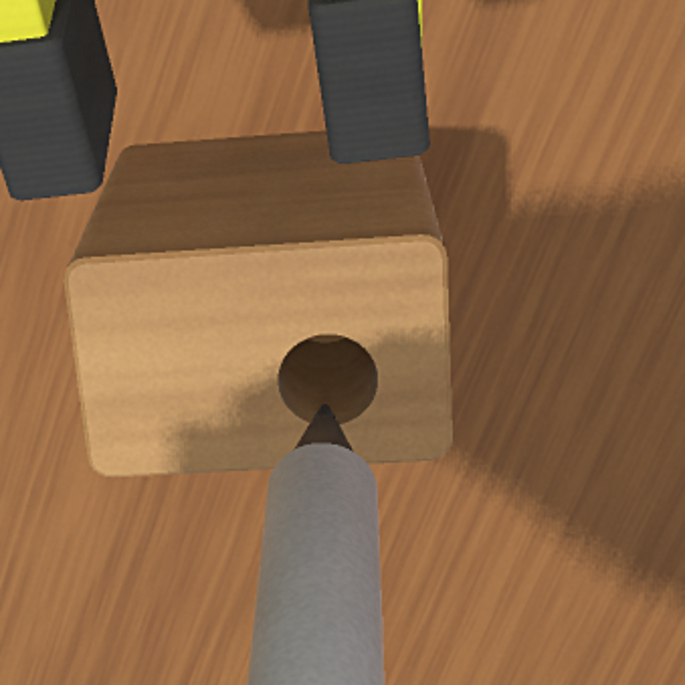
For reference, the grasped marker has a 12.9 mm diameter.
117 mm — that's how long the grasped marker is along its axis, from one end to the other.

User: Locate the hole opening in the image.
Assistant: [327, 380]

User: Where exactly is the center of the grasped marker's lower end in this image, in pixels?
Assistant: [325, 408]

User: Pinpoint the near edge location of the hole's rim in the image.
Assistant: [326, 334]

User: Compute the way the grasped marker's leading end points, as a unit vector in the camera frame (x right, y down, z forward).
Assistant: [0.09, -0.40, 0.91]

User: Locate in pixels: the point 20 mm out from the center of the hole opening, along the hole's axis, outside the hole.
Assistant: [330, 445]

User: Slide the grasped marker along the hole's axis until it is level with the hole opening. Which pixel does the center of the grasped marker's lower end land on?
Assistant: [324, 388]

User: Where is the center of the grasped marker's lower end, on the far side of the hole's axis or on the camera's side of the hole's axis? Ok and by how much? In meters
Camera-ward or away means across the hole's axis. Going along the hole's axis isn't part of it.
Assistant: Far side, 0.001 m

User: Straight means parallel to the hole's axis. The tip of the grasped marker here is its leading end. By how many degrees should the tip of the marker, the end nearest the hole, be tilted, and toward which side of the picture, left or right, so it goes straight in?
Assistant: 1.5° to the left

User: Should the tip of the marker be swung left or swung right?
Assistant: It should be swung left.

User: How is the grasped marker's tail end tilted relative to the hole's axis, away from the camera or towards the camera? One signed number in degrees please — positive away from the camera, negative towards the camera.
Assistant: 1.0
